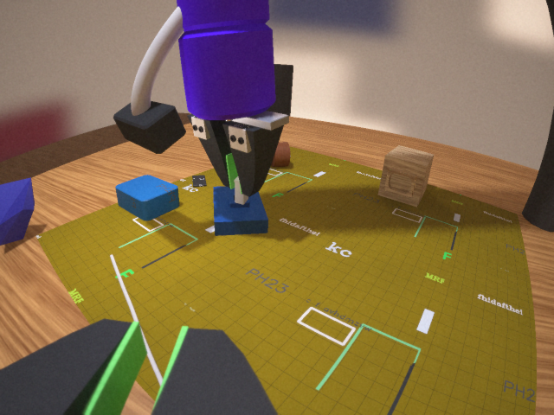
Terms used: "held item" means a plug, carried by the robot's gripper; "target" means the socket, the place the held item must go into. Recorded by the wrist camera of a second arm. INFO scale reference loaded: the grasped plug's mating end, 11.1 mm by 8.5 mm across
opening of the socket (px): (238, 197)
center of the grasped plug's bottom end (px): (241, 200)
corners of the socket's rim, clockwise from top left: (233, 195), (243, 194), (244, 200), (234, 200)
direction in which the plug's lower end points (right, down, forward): [-0.07, 0.84, 0.55]
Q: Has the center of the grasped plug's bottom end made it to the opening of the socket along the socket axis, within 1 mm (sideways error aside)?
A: yes
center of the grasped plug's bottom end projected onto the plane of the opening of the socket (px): (241, 201)
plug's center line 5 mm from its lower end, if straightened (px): (241, 195)
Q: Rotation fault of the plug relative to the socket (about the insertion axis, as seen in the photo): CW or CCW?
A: CW
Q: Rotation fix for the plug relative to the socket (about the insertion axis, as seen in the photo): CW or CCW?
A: CCW
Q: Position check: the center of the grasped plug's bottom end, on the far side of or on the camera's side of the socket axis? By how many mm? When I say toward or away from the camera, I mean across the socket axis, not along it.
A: 7.9 mm to the camera's side
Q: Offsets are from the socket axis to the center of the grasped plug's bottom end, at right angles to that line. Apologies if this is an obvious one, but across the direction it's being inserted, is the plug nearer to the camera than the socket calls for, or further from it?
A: nearer
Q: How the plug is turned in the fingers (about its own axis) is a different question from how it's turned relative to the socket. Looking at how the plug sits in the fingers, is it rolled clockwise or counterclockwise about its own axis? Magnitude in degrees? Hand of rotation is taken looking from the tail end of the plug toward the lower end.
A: Hard to tell from this view: somewhere between 4° counterclockwise and 41° counterclockwise. I'd look again from closer, or from another side.
